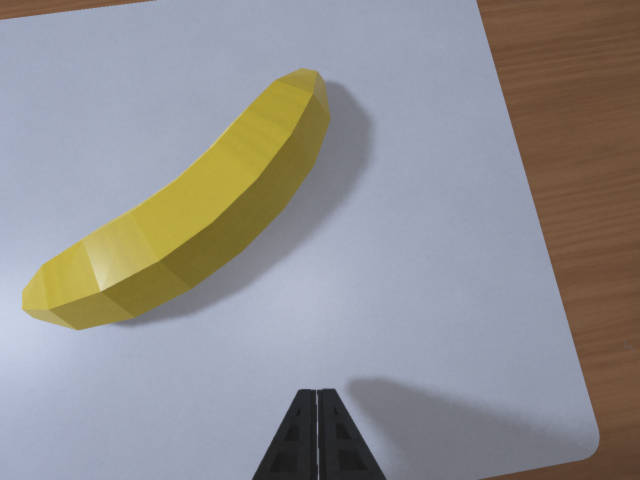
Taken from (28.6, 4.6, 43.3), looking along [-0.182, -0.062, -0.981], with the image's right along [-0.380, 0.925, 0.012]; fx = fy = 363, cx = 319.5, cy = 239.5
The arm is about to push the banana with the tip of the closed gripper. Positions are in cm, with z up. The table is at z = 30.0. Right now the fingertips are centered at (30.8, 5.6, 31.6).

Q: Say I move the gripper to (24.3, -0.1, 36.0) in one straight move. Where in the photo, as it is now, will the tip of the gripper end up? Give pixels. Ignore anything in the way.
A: (194, 56)

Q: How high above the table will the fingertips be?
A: 6.0 cm

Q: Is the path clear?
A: Yes.

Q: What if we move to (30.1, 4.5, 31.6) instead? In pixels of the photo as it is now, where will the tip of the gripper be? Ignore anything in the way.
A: (293, 355)

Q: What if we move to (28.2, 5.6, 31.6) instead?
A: (348, 312)

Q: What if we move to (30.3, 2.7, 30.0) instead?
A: (247, 338)

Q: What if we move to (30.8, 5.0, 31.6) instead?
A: (298, 387)

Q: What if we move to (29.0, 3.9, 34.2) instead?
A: (281, 319)

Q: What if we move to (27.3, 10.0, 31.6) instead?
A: (490, 340)
